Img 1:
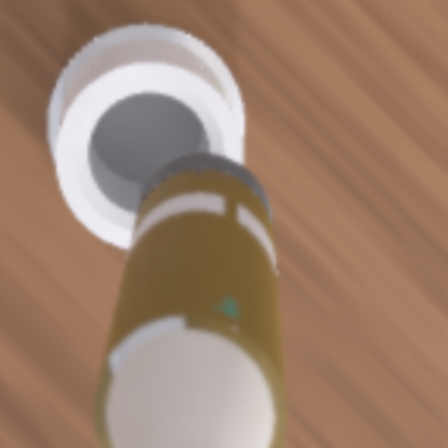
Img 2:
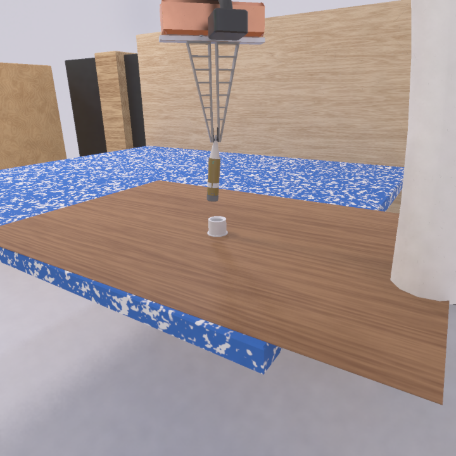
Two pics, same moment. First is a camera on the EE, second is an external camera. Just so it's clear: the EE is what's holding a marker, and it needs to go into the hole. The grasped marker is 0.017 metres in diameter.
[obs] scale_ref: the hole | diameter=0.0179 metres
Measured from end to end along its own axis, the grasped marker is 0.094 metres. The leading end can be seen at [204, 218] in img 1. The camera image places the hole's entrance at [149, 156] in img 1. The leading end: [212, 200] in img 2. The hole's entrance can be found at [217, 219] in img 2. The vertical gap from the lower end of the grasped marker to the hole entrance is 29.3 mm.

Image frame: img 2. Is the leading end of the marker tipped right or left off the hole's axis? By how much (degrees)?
5 degrees left
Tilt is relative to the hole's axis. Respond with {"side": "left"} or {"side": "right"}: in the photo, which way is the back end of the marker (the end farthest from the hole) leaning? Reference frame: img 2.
{"side": "right"}
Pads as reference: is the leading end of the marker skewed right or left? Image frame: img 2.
left
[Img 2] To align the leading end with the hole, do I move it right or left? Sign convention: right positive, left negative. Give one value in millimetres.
6.3
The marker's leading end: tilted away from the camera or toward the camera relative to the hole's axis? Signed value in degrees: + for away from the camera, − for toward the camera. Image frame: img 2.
-1
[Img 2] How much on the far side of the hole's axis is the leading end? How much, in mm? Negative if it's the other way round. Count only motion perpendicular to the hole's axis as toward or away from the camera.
-0.5
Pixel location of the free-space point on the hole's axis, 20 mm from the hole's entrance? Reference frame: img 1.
[153, 193]
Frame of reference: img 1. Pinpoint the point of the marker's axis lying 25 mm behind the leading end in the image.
[200, 281]
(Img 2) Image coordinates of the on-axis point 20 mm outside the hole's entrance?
[216, 206]
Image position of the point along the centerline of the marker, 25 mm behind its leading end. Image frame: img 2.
[213, 183]
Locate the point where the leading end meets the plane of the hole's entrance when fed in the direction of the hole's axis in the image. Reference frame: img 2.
[213, 219]
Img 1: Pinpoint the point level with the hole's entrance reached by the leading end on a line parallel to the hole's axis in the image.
[192, 162]
